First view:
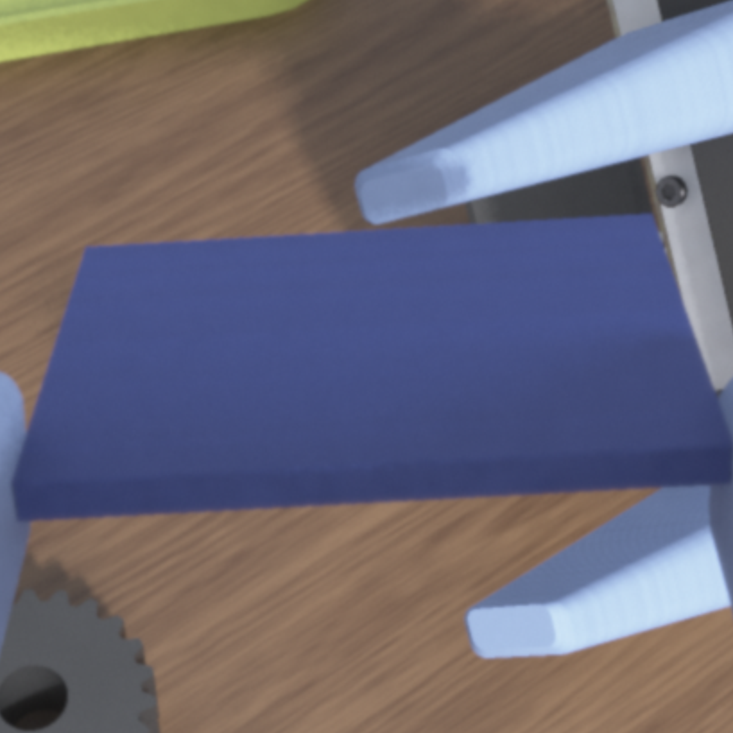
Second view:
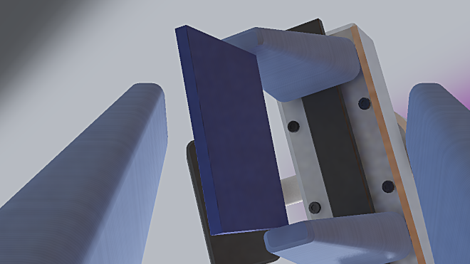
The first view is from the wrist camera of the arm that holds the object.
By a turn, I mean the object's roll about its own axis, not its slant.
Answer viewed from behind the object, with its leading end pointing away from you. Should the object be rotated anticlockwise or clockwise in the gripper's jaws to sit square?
clockwise
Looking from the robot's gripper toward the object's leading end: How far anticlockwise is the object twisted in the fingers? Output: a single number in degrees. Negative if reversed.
4
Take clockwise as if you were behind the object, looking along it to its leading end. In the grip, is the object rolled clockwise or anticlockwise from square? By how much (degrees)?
anticlockwise, 4°
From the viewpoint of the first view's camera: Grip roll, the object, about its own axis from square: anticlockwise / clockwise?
anticlockwise
